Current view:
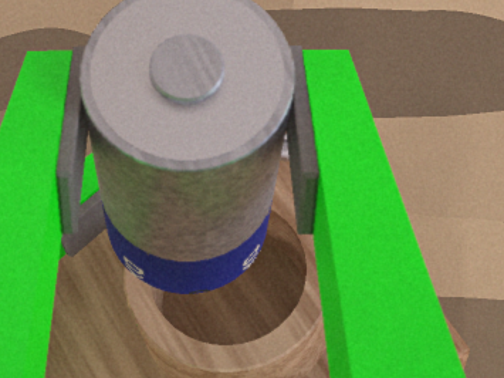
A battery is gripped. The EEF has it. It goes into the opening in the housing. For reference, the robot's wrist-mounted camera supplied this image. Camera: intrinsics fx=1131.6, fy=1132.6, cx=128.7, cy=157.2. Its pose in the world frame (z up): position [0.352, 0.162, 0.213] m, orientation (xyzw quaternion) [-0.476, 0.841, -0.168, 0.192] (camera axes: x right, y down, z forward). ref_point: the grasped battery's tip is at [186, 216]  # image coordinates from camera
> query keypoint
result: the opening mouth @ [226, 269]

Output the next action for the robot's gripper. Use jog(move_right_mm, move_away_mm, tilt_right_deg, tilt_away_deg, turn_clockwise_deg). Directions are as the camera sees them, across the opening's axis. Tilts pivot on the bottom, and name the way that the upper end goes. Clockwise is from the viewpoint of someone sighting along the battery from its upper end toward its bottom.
jog(4.2, -4.3, -6, 6, 0)
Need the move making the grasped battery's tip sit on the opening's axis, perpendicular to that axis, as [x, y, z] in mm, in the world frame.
[-5.3, -2.8, 0.0]
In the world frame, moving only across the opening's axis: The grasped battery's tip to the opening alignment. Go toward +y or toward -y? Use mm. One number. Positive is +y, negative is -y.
-2.8
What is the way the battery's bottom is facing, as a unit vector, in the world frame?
[0.13, 0.06, -0.99]
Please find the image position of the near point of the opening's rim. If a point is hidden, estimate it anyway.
[246, 342]
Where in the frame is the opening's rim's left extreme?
[150, 288]
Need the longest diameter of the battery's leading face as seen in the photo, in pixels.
161 px
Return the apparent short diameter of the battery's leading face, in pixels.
150 px
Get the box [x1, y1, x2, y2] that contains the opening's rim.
[149, 198, 306, 344]
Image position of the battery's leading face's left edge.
[107, 234]
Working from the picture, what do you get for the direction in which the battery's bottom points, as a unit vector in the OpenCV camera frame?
[0.05, 0.40, 0.92]
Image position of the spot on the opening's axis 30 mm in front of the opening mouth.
[208, 192]
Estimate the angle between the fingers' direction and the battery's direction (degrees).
62°
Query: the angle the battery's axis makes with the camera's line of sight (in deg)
20°
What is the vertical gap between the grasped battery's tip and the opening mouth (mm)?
14.9 mm
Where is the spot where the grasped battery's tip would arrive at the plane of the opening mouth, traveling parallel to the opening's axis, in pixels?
[196, 253]
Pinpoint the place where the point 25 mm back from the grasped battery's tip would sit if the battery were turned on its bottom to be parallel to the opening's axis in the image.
[165, 142]
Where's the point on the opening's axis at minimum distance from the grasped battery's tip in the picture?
[218, 233]
